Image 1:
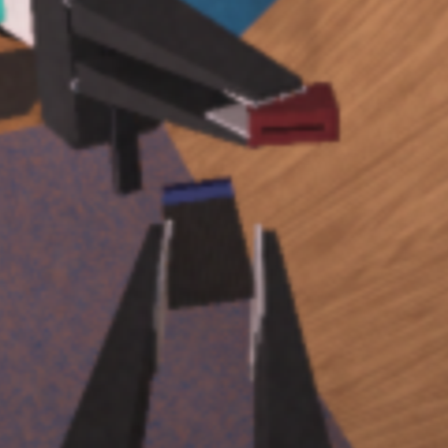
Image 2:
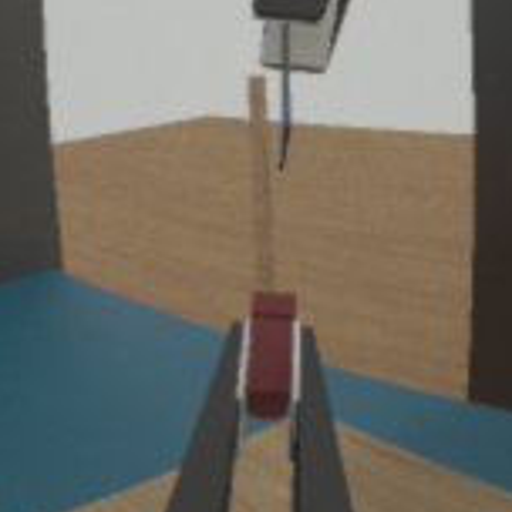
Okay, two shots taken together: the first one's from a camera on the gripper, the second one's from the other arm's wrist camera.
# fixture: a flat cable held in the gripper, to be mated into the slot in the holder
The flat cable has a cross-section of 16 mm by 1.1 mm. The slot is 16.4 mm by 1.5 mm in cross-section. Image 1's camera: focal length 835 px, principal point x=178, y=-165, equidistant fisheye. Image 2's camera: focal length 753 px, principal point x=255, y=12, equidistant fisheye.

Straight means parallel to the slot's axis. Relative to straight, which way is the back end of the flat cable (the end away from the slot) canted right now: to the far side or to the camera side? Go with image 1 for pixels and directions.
Camera side
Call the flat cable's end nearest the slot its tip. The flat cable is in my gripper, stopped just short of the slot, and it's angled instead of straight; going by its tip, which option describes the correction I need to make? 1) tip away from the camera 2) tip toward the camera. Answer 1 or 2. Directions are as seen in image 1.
2
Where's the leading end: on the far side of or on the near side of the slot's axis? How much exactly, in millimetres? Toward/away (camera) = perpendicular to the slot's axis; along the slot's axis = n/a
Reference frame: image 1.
1 mm to the far side
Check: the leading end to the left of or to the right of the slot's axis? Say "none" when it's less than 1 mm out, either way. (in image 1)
left
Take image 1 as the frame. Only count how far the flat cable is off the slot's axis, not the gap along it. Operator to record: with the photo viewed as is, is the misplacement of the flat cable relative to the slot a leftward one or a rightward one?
Leftward
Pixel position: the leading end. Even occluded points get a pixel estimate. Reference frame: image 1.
x=196, y=182
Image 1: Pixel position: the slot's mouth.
x=294, y=129
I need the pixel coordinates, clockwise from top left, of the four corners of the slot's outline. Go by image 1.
x=262, y=128, x=325, y=124, x=325, y=129, x=263, y=133
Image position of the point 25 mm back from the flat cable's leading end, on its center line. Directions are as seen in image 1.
x=203, y=232
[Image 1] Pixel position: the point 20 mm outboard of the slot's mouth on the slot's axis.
x=299, y=160
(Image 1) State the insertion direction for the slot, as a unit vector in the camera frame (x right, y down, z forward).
[0.07, -0.05, 1.00]
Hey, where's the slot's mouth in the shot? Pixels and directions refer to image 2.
x=273, y=310
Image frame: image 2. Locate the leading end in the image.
x=284, y=149
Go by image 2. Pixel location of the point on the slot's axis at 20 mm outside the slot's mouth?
x=277, y=232
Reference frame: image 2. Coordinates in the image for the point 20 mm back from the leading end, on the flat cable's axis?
x=285, y=83
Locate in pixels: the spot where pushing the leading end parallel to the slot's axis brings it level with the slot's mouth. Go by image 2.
x=278, y=270
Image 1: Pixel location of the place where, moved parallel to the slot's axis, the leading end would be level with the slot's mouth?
x=201, y=135
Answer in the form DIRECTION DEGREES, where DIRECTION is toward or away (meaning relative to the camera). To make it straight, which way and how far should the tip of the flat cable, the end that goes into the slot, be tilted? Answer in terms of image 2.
away 6
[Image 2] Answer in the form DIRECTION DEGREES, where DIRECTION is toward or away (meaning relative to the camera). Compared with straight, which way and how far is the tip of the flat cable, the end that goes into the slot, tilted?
toward 6
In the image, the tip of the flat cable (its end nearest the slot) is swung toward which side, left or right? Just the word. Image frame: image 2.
right
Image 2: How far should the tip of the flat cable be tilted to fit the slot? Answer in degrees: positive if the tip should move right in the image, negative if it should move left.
-2°
